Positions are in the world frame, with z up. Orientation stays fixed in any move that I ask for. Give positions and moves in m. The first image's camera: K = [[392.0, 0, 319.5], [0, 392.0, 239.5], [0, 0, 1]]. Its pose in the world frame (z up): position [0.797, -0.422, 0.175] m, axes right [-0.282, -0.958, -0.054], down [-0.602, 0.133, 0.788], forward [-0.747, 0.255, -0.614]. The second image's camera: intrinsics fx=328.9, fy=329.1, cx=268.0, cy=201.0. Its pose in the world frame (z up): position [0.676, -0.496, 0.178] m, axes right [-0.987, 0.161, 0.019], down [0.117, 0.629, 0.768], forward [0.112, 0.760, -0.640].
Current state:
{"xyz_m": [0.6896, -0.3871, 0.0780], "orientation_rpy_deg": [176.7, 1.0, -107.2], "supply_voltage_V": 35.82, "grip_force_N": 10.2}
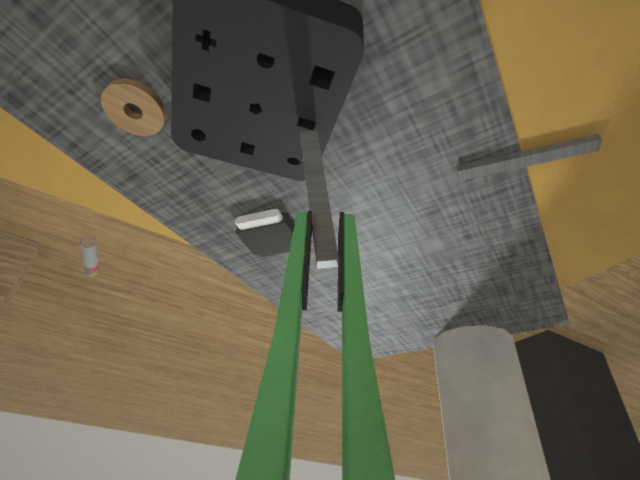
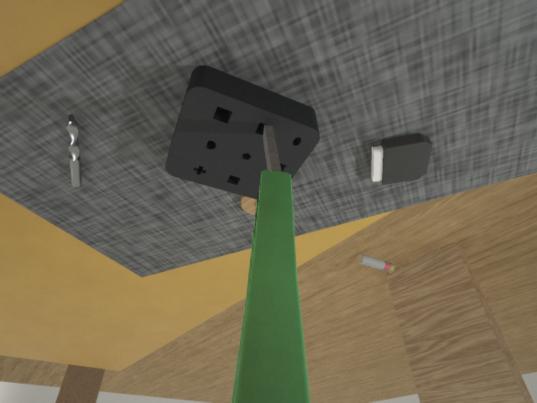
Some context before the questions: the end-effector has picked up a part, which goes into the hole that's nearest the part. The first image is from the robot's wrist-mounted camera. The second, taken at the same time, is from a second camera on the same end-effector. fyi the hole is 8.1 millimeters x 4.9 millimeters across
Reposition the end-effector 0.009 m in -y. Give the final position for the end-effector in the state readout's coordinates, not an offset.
[0.6896, -0.3961, 0.0780]
